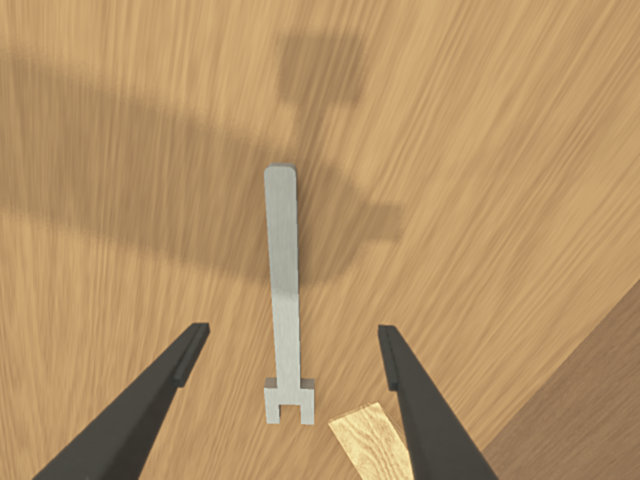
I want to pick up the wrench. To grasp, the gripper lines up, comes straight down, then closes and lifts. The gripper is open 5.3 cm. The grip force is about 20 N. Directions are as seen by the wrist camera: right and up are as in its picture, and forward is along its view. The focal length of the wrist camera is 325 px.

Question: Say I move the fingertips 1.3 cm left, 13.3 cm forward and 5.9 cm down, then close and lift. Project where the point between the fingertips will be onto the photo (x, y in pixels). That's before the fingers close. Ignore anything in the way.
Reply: [290, 359]

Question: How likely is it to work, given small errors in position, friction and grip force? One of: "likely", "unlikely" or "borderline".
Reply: likely

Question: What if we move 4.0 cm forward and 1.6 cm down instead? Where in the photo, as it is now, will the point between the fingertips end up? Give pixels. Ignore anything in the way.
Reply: [300, 340]

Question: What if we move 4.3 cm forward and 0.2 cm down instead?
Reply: [301, 306]
